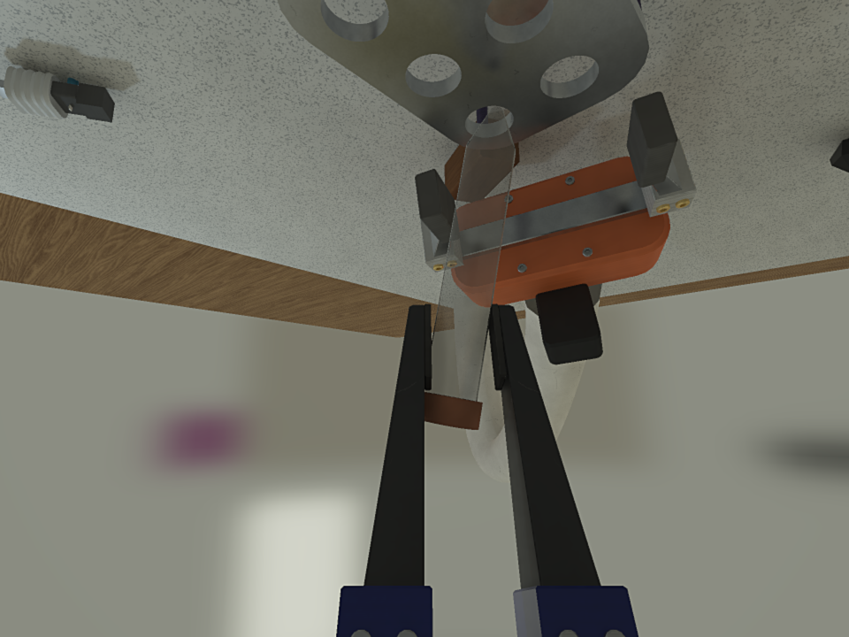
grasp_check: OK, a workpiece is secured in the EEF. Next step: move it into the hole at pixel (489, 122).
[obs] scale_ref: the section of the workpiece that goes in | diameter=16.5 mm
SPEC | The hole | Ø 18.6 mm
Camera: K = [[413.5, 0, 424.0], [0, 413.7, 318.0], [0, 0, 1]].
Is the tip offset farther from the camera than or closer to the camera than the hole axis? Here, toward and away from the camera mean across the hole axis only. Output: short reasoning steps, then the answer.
Tip at (497, 110), hole at (489, 122)
Gap along the axis ≈ 9.3 mm
Pushed straight in, it lands at (495, 86)
Its miss has a component of 34.4 px closer to the camera
Scale that way ≈ 1.88 px/mm
Offset = 34.4 / 1.88 = 18.3 mm
Final answer: closer

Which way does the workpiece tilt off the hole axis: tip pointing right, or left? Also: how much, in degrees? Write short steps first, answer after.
Tip at (497, 110)
50 mm back along its center line: (474, 250)
If it were straight, that would be at (505, 251)
The difference has a component of 30.9 px left
At about 3.21 px/mm, that's 30.9 / 3.21 = 9.6 mm
Its rear end leans asin(9.6 / 50) = 11° that way, so its tip points right
Final answer: 11° right

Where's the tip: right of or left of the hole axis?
right
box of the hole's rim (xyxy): [465, 106, 513, 137]
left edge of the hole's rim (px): (465, 125)
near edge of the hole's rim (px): (487, 106)
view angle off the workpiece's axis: 53°
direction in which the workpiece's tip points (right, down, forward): [0.18, -0.97, 0.16]
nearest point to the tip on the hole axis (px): (490, 144)
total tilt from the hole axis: 11°
